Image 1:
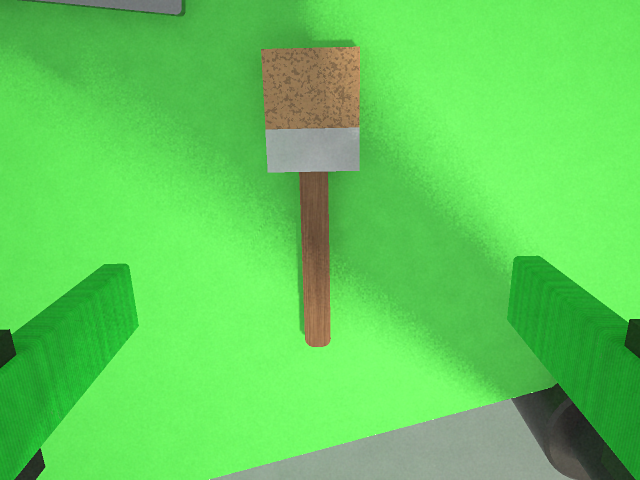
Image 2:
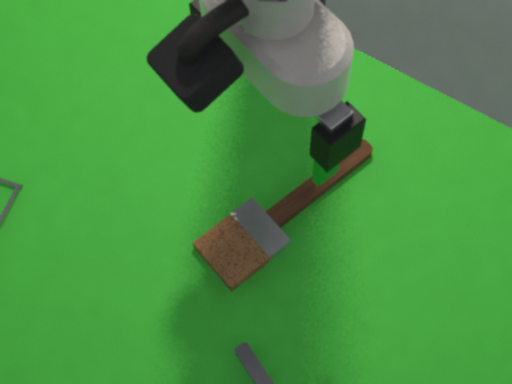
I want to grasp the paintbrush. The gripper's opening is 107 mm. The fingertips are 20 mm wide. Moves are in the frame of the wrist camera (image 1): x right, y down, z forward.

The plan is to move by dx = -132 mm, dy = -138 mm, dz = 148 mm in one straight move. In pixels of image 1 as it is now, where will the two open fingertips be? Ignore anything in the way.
(19, 42) and (192, 37)

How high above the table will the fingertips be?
-8 mm

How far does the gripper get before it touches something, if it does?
About 232 mm
